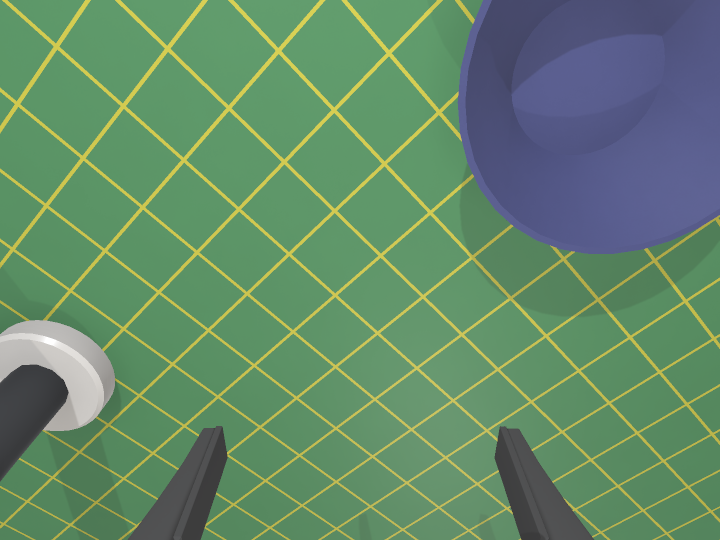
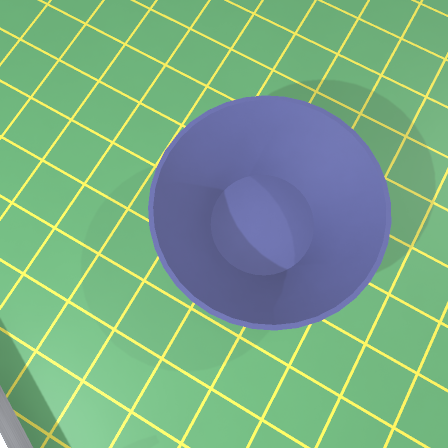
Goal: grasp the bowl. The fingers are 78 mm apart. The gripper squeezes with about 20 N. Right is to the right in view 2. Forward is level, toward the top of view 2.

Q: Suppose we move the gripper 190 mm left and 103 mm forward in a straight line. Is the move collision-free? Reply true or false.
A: true
